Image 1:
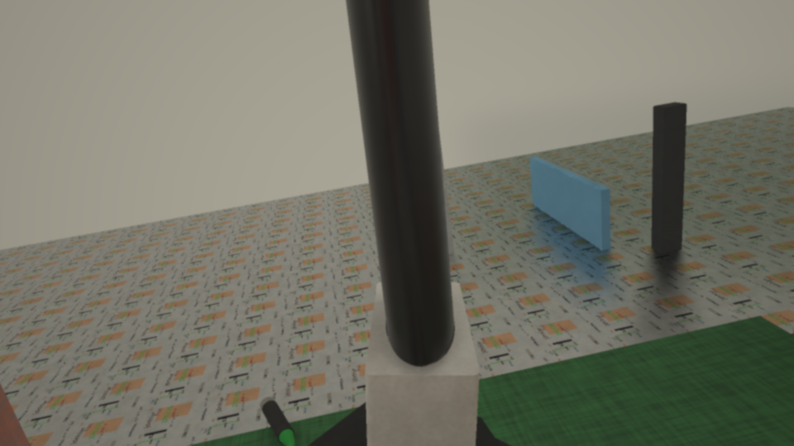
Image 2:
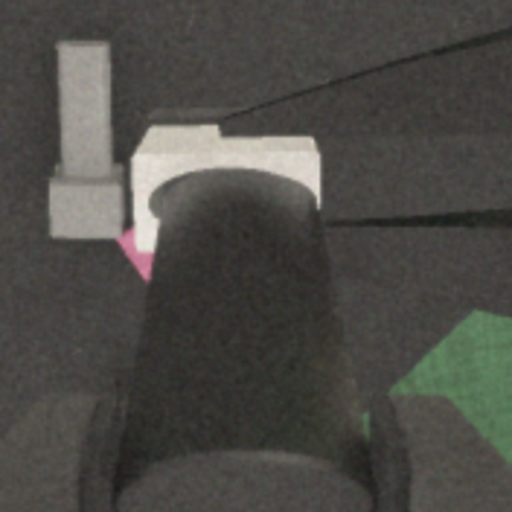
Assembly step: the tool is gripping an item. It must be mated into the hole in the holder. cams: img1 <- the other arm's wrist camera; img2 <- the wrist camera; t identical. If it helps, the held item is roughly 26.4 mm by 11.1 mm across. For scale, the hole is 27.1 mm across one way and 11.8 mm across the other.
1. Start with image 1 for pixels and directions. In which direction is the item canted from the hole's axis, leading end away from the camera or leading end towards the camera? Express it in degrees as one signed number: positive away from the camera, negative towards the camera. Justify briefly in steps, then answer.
Leading end at [421, 323]
30 mm back along its center line: [402, 146]
If it were straight, that would be at [423, 145]
The difference has a component of 0.3 px towards the camera
At about 1.11 px/mm, that's 0.3 / 1.11 = 0.3 mm
Its back end leans asin(0.3 / 30) = 1° that way, so its leading end points away from the camera
Final answer: 1
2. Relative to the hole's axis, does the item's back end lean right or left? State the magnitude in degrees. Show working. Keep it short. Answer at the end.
Leading end at [421, 323]
30 mm back along its center line: [402, 146]
If it were straight, that would be at [423, 145]
The difference has a component of 20.1 px left
At about 6.71 px/mm, that's 20.1 / 6.71 = 3.0 mm
Its back end leans asin(3.0 / 30) = 6° that way, so its leading end points right
Final answer: 6° left
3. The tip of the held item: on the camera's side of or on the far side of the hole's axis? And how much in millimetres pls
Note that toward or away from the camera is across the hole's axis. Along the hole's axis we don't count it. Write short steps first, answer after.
Leading end at [421, 323], hole at [419, 320]
Gap along the axis ≈ 0.6 mm
Pushed straight in, it lands at [421, 327]
Its miss has a component of 6.4 px towards the camera
Scale that way ≈ 2.91 px/mm
Offset = 6.4 / 2.91 = 2.2 mm
Final answer: 2.2 mm to the camera's side
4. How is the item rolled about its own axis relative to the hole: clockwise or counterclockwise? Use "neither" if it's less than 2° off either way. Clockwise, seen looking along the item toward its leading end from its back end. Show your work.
Across its leading end, its midline runs from [392, 325] to [449, 321]
Matched to the hole, that would run from [392, 326] to [449, 321]
So it's rolled about 1° clockwise
Final answer: neither
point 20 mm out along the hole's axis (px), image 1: [421, 209]
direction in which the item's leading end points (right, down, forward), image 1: [0.10, 0.94, 0.32]
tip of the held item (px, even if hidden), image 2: [239, 201]
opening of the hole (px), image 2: [227, 202]
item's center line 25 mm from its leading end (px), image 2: [240, 244]
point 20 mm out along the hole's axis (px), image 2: [225, 223]
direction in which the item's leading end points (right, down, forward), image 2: [-0.01, -0.43, 0.90]
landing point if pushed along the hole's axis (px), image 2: [240, 201]
